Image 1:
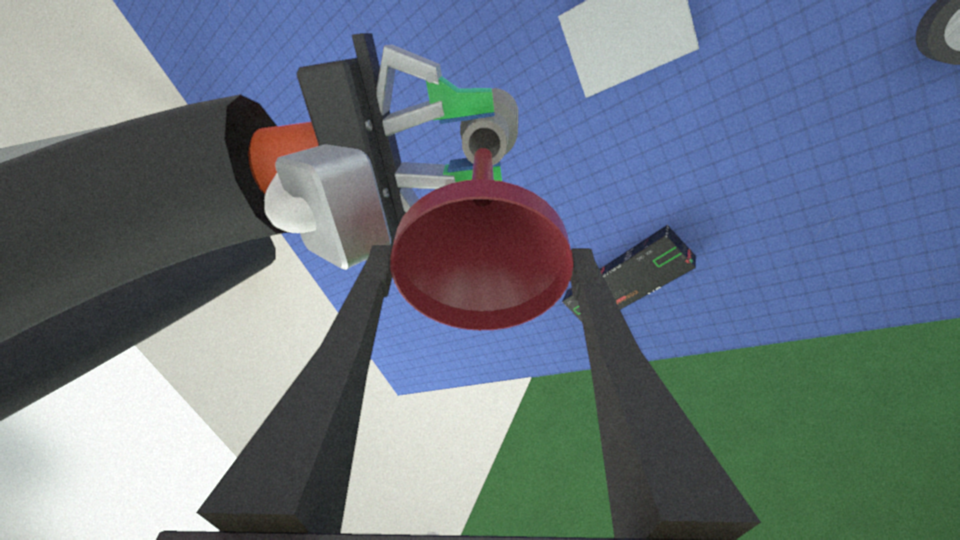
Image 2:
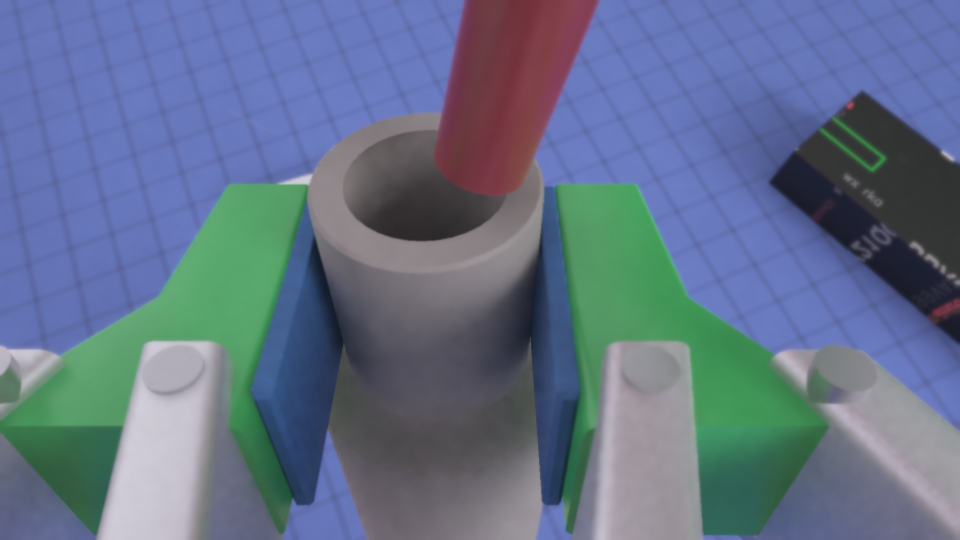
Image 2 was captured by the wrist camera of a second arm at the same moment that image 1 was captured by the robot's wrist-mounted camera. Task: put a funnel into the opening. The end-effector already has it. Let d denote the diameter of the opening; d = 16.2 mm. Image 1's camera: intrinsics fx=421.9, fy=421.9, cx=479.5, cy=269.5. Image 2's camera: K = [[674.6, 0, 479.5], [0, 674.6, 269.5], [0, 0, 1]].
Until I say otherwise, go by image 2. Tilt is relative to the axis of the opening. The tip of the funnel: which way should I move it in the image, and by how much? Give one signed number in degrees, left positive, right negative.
-14°
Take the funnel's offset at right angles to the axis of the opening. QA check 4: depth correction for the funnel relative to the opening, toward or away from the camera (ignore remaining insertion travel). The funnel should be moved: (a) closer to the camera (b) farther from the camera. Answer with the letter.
b
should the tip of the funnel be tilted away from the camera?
yes
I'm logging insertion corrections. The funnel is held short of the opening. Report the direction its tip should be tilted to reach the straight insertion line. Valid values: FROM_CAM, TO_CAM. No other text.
FROM_CAM
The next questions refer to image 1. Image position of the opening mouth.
(484, 144)
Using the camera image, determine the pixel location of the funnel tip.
(483, 156)
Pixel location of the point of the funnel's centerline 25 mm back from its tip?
(482, 183)
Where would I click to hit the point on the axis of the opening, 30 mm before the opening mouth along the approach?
(479, 160)
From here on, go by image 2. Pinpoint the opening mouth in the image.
(426, 181)
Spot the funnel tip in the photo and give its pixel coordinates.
(480, 163)
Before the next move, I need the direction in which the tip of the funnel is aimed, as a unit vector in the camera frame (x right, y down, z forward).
[-0.24, 0.67, 0.71]
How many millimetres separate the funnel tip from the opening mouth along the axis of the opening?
3.3 mm
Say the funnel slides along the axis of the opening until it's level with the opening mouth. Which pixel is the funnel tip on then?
(480, 189)
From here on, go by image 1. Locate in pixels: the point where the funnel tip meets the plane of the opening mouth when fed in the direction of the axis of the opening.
(483, 154)
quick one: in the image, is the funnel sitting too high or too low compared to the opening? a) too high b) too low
b
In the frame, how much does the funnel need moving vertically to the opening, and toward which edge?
5.4 mm, toward the top edge
